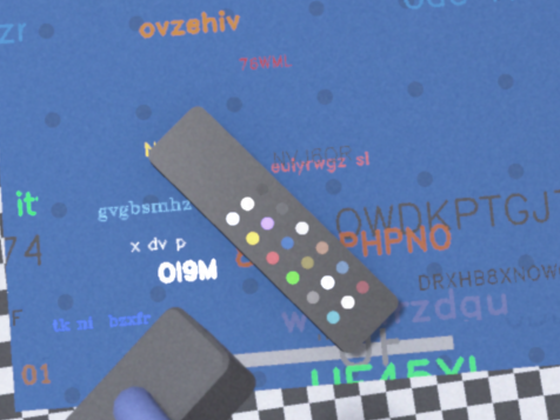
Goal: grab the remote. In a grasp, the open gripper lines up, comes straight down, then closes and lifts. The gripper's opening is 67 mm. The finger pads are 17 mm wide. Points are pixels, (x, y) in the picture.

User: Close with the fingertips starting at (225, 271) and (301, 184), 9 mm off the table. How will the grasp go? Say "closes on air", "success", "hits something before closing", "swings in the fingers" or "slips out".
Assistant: success
